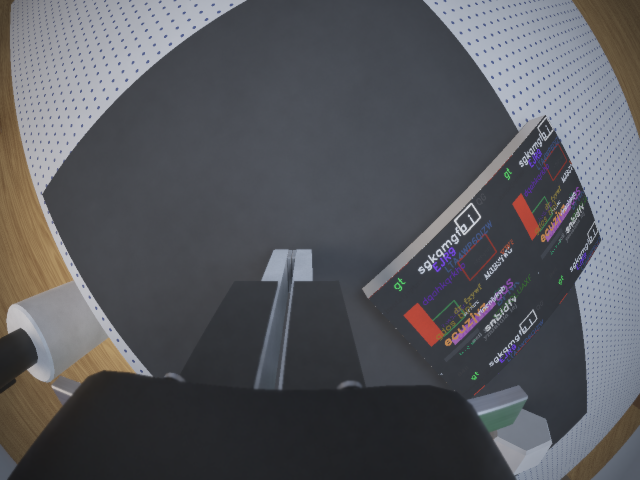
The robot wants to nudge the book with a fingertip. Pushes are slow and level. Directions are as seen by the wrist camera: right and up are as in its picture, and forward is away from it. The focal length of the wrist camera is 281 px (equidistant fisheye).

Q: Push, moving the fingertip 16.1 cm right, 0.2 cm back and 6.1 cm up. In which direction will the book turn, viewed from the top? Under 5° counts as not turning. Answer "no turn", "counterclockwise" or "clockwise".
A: clockwise

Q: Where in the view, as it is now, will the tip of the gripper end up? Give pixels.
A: (517, 178)

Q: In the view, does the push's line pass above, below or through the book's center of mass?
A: Above it

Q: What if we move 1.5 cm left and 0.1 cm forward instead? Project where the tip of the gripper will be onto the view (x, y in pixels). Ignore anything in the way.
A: (268, 266)

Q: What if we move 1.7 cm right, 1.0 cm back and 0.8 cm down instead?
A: (321, 282)
